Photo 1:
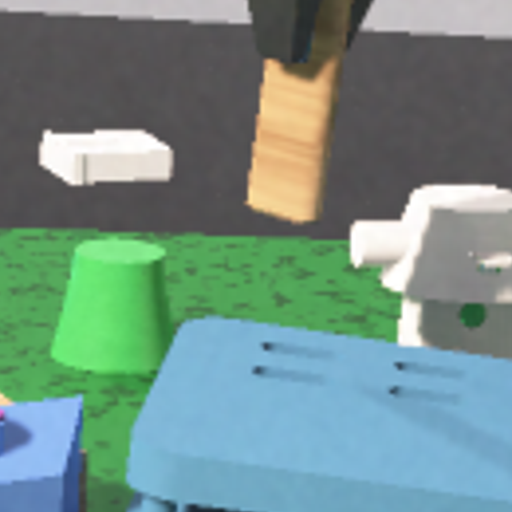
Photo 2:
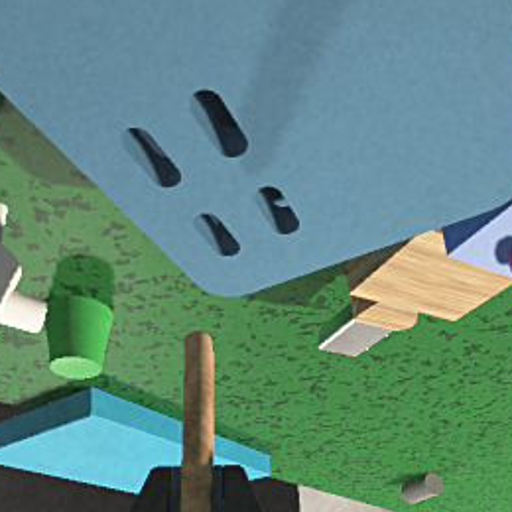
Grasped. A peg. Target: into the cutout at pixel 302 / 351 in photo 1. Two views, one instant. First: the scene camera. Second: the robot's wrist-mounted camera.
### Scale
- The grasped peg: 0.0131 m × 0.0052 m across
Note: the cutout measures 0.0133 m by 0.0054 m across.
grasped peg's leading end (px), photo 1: (283, 215)
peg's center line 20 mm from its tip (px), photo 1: (299, 95)
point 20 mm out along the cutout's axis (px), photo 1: (319, 232)
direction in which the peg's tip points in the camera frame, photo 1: [-0.18, 0.95, 0.24]
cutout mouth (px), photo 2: (217, 235)
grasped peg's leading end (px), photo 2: (199, 346)
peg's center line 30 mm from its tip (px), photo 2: (198, 488)
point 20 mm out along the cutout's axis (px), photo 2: (217, 320)
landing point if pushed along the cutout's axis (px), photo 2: (200, 267)
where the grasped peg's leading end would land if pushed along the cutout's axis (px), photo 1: (267, 331)
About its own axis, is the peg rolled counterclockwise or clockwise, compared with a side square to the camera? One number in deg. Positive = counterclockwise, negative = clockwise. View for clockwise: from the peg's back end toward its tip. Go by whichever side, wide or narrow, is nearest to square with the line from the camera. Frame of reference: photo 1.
-31
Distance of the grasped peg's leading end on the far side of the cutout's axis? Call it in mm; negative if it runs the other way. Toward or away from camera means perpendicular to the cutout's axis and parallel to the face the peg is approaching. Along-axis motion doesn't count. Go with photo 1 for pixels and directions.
8.5
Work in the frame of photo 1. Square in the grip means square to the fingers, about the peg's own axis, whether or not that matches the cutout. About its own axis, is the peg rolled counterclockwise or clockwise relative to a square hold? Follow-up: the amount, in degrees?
0°
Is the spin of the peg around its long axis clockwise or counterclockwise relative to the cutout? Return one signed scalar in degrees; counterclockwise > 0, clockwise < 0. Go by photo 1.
-27
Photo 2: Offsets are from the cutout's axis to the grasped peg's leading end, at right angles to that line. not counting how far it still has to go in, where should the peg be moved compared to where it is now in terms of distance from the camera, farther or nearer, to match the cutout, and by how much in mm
nearer, 9.8 mm
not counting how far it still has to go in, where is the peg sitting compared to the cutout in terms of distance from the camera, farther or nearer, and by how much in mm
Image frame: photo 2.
farther, 9.8 mm
